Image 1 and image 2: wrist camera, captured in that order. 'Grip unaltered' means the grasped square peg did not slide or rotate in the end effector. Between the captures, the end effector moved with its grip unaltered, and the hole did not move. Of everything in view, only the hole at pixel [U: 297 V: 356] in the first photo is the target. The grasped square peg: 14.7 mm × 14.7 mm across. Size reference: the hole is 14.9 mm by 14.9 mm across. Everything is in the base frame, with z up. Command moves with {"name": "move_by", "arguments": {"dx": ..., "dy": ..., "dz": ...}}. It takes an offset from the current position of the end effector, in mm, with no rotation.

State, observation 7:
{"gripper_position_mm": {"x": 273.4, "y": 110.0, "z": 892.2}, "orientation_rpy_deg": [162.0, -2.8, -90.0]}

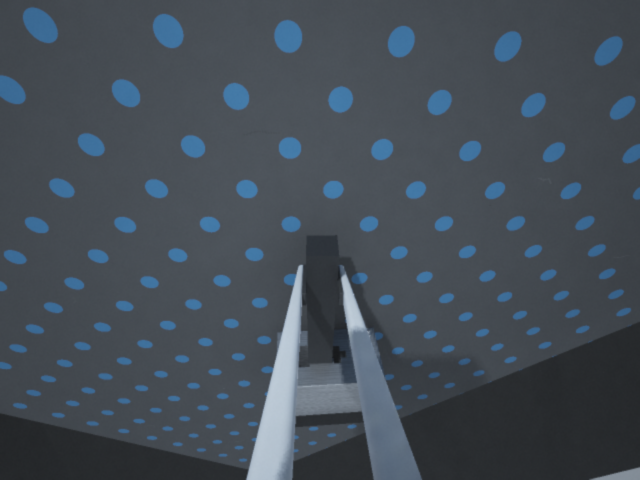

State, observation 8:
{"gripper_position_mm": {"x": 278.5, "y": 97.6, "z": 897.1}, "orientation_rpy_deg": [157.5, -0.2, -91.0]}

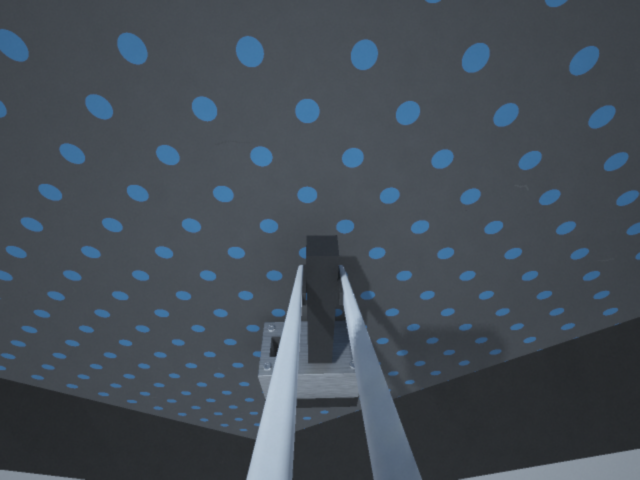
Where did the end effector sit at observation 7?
{"x": 273.4, "y": 110.0, "z": 892.2}
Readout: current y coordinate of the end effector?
97.6 mm
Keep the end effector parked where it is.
{"name": "move_by", "arguments": {"dx": 0.0, "dy": 0.0, "dz": 0.0}}
